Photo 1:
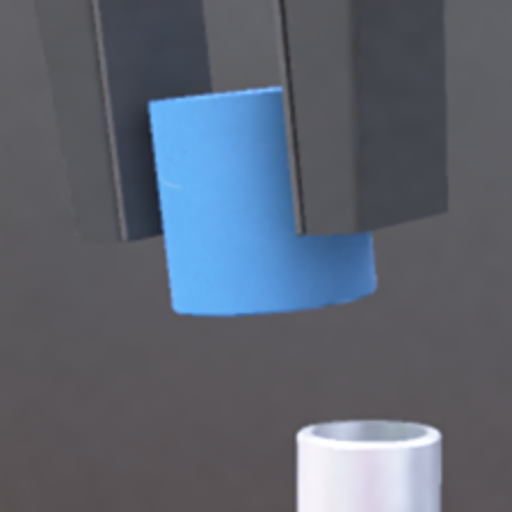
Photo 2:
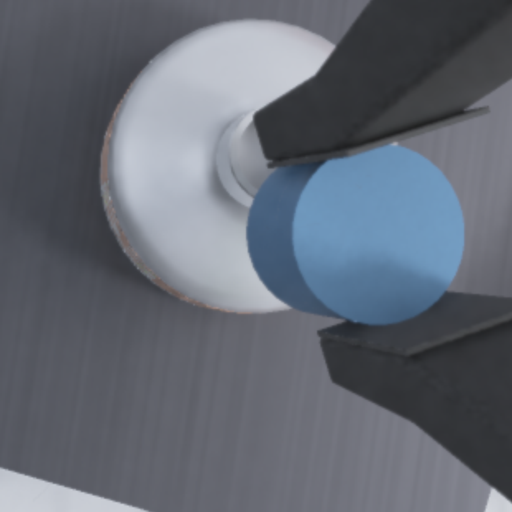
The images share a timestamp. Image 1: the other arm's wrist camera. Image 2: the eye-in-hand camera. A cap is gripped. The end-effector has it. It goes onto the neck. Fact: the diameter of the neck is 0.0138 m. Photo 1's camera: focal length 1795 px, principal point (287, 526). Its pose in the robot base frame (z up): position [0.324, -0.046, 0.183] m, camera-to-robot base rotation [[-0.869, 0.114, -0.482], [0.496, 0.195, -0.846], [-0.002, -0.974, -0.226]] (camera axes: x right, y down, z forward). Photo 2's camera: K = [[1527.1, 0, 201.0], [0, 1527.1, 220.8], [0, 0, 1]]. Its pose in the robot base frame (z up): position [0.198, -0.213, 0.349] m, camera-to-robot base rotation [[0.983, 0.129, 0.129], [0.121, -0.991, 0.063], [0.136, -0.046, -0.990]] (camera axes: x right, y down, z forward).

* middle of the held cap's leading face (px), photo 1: (275, 300)
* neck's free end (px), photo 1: (369, 432)
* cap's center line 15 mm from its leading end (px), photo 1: (258, 145)
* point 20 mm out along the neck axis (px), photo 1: (371, 221)
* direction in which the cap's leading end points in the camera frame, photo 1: [0.10, 0.96, 0.25]
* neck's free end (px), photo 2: (280, 153)
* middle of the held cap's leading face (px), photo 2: (324, 233)
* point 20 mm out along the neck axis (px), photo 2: (312, 138)
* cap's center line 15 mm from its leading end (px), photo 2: (364, 233)
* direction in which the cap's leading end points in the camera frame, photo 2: [-0.23, 0.01, 0.97]
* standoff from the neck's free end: 12.0 mm
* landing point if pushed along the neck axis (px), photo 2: (304, 237)
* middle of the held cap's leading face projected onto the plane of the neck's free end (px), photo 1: (275, 420)
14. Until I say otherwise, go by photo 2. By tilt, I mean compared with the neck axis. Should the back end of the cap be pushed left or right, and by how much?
Left, 5.4°
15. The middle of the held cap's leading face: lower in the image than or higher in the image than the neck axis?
lower
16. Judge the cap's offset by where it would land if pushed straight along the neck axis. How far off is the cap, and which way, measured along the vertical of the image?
10.9 mm toward the bottom
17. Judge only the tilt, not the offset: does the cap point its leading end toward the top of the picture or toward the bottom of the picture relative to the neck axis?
up
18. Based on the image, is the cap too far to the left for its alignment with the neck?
No
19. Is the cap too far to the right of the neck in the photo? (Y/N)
Y
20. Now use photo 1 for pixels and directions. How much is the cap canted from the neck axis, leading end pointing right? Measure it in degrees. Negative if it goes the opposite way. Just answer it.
5.7
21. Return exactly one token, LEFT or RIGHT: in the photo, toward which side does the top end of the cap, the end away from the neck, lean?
LEFT
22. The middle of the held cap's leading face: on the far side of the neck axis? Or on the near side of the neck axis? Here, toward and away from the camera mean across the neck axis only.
far side
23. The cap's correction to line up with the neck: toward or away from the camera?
Toward
